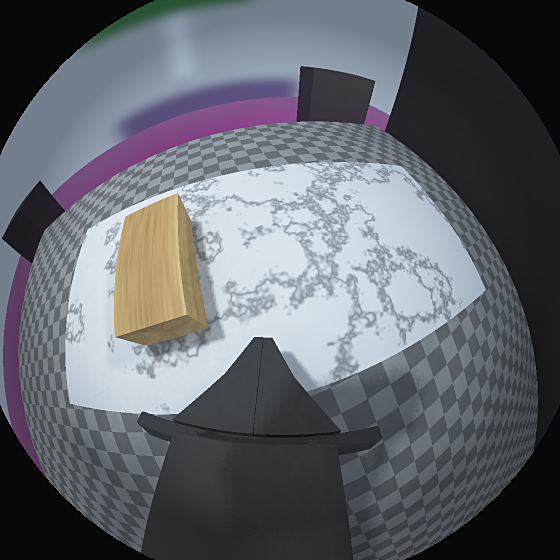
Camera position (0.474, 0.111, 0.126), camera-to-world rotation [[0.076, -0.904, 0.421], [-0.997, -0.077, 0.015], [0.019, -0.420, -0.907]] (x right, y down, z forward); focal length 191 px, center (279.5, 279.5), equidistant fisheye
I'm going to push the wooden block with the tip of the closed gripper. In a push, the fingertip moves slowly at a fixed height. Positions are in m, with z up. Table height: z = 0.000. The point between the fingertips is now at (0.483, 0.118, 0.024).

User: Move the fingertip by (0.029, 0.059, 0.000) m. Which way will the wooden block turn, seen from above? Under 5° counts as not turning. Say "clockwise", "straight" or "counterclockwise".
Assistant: clockwise
